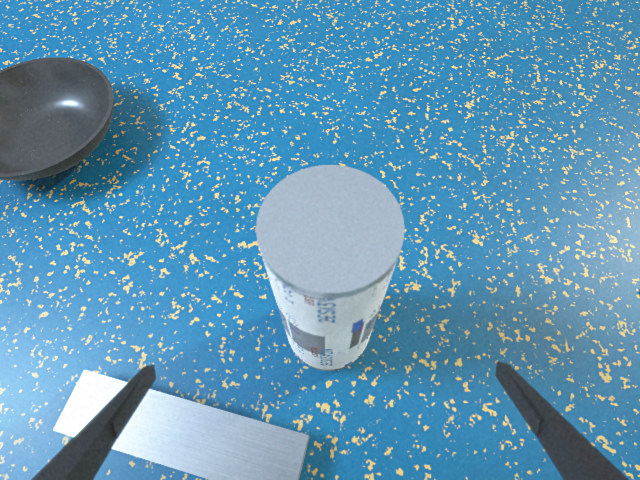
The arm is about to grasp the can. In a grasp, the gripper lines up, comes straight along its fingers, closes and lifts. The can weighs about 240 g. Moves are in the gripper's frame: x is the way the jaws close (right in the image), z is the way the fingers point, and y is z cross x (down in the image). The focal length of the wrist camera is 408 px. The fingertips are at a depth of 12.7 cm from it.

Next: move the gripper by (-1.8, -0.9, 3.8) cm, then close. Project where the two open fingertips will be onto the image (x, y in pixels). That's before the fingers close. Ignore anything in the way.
(145, 294) and (413, 291)

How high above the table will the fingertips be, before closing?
10.8 cm

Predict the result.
It slips out as the fingers close.
